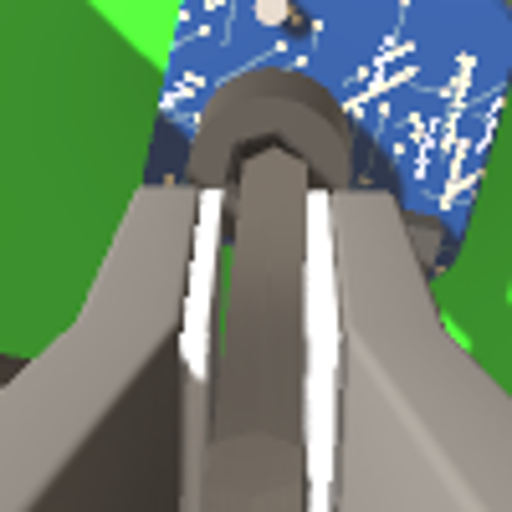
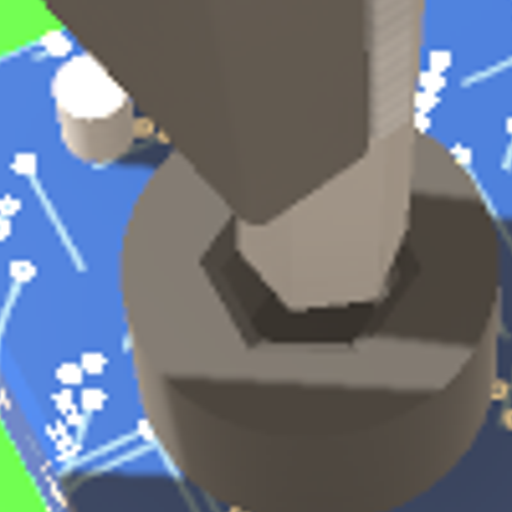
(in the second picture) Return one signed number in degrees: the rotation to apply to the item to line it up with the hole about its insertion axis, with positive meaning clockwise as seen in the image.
11

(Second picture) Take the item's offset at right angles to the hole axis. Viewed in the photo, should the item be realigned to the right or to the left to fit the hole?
Left
